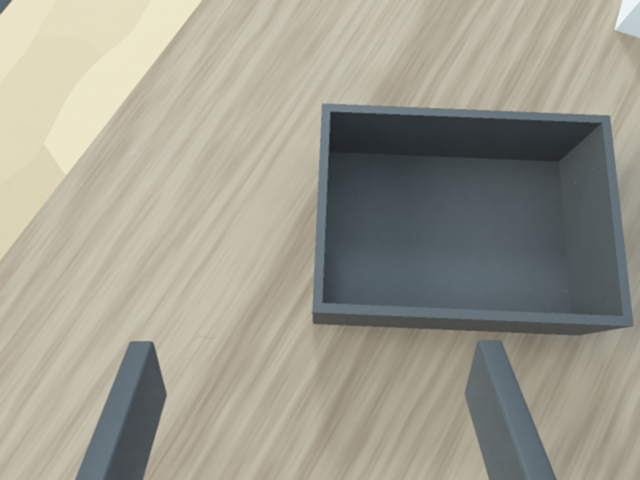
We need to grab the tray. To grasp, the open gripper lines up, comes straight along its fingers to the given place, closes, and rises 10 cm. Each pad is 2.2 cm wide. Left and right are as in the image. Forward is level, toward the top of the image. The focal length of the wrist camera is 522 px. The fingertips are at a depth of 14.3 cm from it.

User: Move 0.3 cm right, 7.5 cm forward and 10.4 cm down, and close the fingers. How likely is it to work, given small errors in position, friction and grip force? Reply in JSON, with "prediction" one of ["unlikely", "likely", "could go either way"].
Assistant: {"prediction": "unlikely"}

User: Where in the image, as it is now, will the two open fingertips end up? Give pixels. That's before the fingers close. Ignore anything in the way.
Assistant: [238, 218] and [406, 218]
